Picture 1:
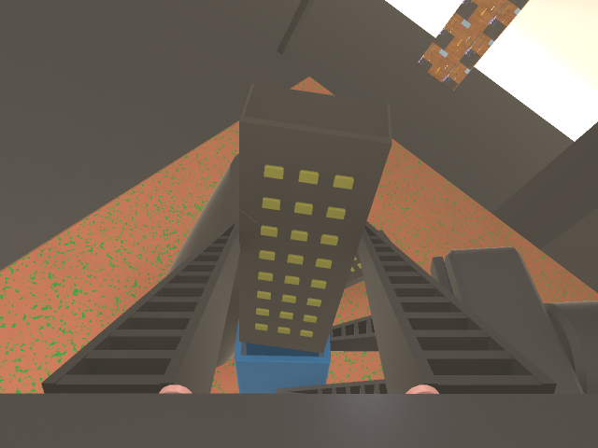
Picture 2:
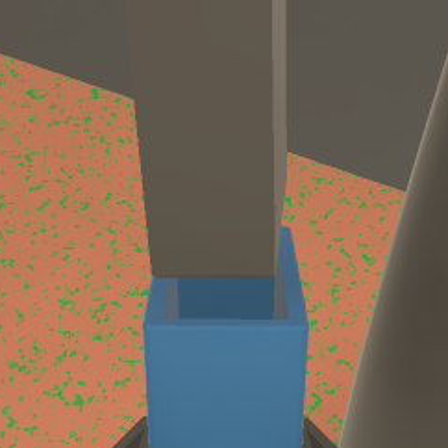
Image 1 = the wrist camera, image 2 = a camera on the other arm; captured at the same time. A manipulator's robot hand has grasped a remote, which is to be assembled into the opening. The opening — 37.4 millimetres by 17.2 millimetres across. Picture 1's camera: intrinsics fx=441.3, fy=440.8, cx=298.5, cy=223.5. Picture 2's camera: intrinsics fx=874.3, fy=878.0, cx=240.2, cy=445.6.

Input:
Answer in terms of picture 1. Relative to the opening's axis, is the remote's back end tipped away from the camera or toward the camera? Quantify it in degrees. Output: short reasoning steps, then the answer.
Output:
Leading end at (283, 331)
50 mm back along its center line: (293, 265)
If it were straight, that would be at (285, 259)
The difference has a component of 5.3 px toward the camera
At about 2.15 px/mm, that's 5.3 / 2.15 = 2.5 mm
Its back end leans asin(2.5 / 50) = 3° that way, so its leading end points away from the camera
Answer: toward, 3°
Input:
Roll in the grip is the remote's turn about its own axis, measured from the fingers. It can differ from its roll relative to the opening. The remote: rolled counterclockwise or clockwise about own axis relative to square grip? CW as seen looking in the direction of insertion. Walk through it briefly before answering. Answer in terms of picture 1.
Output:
Across its leading end, its midline runs from (244, 325) to (322, 336)
Square in the fingers, that would run from (244, 329) to (322, 333)
So it's rolled about 6° clockwise
Answer: clockwise
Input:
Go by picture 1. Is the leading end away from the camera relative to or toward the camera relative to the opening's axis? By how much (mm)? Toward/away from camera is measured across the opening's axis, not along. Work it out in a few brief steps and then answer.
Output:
Picture 1: leading end at (283, 331), opening at (283, 338)
Picture 2: leading end at (226, 227), opening at (226, 268)
Let g be the gap along the axis, d the offset away from picture 1's camera, and s the offset to the right in picture 1
s ≈ 0.0 mm
In picture 1 it looks 3.2 mm out along the axis: 0.49 g + 0.87 d = 3.2
In picture 2 it looks 6.0 mm out along the axis: 0.93 g - 0.36 s = 6.0
Solving: g = 6.5 mm, d = 0.0 mm
Answer: 0.0 mm
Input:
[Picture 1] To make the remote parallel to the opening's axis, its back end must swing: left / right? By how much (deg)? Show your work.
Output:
Leading end at (283, 331)
50 mm back along its center line: (293, 265)
If it were straight, that would be at (285, 259)
The difference has a component of 8.8 px right
At about 2.76 px/mm, that's 8.8 / 2.76 = 3.2 mm
Its back end leans asin(3.2 / 50) = 4° that way, so its leading end points left
Answer: left, 4°
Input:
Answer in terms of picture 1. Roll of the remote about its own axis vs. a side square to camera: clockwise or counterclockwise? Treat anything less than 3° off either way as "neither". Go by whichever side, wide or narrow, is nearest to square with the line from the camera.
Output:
neither
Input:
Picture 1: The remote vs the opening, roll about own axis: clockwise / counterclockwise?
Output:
clockwise
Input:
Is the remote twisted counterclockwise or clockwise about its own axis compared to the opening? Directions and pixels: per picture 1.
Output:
clockwise
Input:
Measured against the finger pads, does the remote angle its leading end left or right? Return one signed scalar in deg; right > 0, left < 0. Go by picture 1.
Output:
-6
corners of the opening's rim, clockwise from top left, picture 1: (243, 321), (323, 323), (324, 356), (240, 355)
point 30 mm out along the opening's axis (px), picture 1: (284, 301)
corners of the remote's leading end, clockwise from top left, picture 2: (192, 187), (281, 186), (269, 278), (159, 278)
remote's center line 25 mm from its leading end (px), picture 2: (218, 47)
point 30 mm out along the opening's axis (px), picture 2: (227, 56)
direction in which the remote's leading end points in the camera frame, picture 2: [0.04, 0.81, 0.59]
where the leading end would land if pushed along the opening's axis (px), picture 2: (226, 268)
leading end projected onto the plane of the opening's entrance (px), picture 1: (283, 338)
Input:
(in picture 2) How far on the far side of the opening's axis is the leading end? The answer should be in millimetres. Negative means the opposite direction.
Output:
0.0
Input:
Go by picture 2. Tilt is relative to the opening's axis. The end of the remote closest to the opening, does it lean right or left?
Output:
It leans right.
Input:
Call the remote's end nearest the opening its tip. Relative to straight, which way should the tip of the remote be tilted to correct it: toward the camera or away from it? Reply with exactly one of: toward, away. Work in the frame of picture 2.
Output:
toward
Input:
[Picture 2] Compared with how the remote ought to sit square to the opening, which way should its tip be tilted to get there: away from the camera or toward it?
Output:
Toward it
